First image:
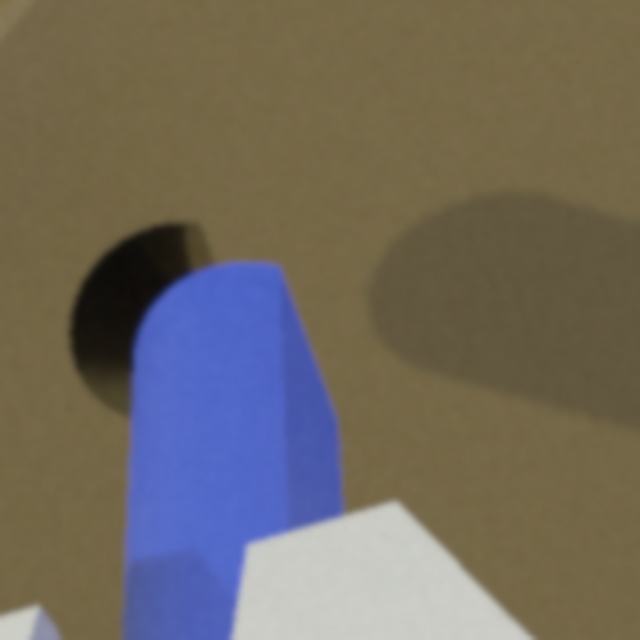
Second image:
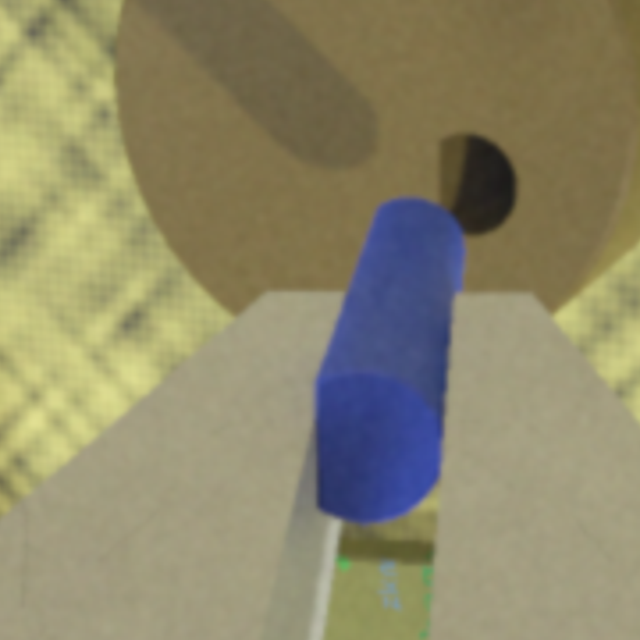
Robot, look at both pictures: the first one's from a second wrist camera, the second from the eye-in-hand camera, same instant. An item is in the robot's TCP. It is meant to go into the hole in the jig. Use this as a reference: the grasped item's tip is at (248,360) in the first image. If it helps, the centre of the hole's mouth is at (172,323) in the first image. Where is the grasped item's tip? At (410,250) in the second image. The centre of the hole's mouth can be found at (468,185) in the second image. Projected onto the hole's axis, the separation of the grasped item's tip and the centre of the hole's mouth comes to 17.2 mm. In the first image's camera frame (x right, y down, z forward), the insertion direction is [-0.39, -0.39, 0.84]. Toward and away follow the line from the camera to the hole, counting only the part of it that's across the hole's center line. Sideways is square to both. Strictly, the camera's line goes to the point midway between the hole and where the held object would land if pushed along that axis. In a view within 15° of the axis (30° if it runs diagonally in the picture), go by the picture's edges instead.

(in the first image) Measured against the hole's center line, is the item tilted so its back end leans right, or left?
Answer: Left
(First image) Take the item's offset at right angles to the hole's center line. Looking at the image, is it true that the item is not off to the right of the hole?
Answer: Yes
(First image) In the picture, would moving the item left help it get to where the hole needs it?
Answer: No
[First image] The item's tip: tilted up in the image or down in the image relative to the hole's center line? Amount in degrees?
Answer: 7° up
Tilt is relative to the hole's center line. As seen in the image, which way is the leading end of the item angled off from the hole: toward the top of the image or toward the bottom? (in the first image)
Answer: top
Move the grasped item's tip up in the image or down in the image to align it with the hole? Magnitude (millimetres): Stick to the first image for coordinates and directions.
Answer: 4.1 mm down
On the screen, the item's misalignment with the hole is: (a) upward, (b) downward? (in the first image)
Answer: (a) upward
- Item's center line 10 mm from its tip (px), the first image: (249,451)
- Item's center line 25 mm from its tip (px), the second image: (396,306)
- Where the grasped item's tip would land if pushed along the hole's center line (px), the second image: (464,218)
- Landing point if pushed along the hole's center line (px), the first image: (154,260)
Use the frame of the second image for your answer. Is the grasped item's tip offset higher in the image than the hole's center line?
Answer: No
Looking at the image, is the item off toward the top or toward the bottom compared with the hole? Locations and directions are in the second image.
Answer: It's off toward the bottom of the image.
